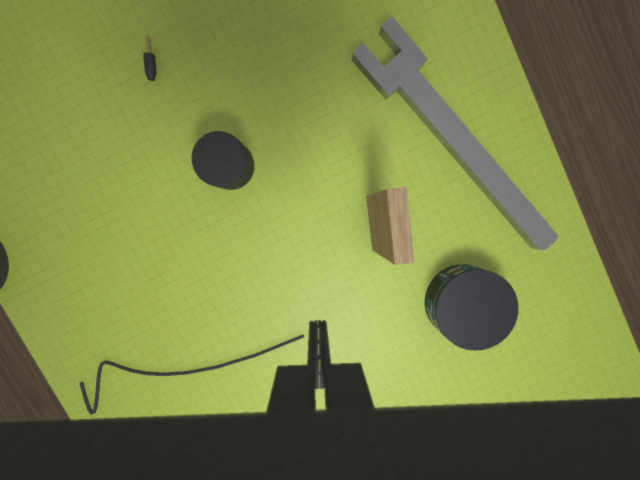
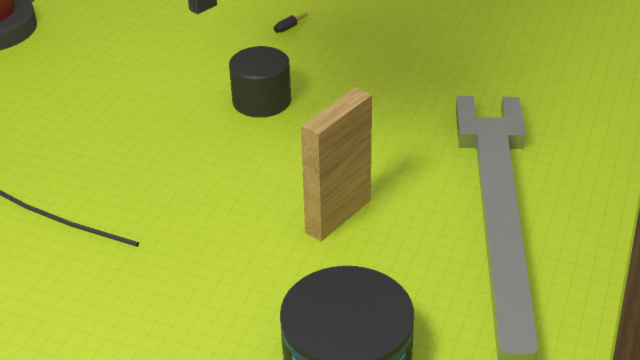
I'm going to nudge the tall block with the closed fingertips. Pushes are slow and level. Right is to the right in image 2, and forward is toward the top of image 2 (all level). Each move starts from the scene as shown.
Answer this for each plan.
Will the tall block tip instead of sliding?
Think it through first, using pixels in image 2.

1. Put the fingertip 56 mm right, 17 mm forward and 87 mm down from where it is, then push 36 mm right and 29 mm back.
Center of mass: [337, 165]
Path: [293, 102] to [344, 124]
The push is 88 mm up, and the edge of the base is 8 mm past the center of mass.
Tipping takes table friction over about 0.1, and most tables have more.
Answer: Yes.

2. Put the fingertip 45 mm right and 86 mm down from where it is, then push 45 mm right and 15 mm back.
Center of mass: [337, 165]
Path: [277, 114] to [340, 125]
The push is 89 mm up, and the edge of the base is 9 mm past the center of mass.
Tipping takes table friction over about 0.1, and most tables have more.
Answer: Yes.
